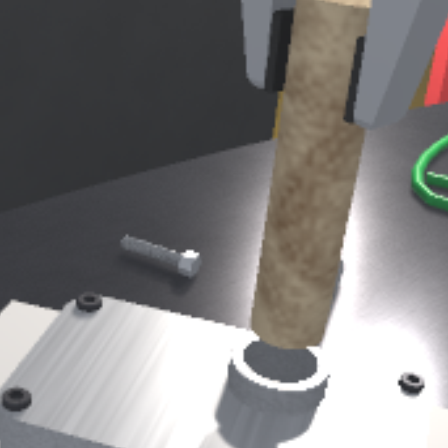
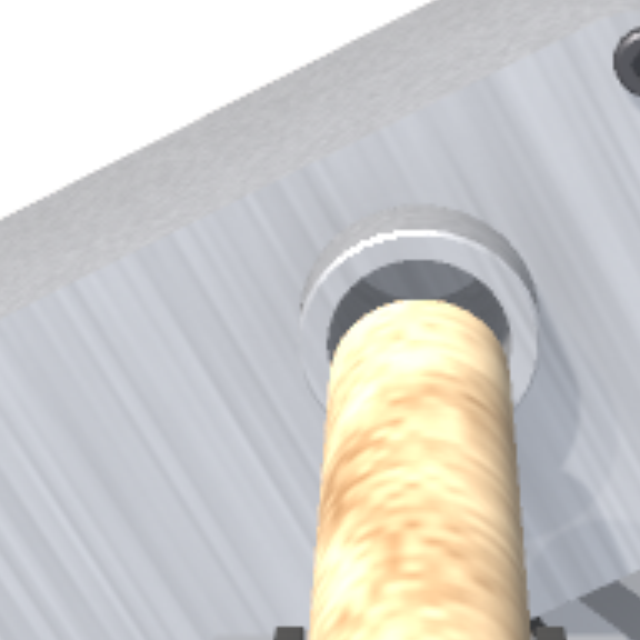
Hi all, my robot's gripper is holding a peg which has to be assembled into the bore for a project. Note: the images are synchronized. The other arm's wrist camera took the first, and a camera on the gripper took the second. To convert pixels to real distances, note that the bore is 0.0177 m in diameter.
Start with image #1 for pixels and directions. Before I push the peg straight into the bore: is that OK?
Yes. It's lined up and straight, so guide it straight in.

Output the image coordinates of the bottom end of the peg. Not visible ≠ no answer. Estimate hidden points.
[287, 327]

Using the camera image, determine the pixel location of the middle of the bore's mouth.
[281, 359]

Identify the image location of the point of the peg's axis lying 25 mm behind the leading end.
[305, 228]

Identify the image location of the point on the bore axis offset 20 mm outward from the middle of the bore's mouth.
[295, 284]

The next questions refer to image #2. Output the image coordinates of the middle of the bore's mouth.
[419, 345]

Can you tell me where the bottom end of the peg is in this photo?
[419, 383]

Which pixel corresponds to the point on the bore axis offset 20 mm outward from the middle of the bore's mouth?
[419, 435]

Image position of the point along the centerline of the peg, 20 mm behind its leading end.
[419, 479]

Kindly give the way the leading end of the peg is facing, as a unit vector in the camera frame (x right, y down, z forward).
[0.00, -0.39, 0.92]

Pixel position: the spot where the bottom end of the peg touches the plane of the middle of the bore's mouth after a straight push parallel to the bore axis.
[419, 345]

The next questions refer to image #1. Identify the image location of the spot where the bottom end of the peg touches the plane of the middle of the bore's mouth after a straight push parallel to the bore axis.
[281, 359]
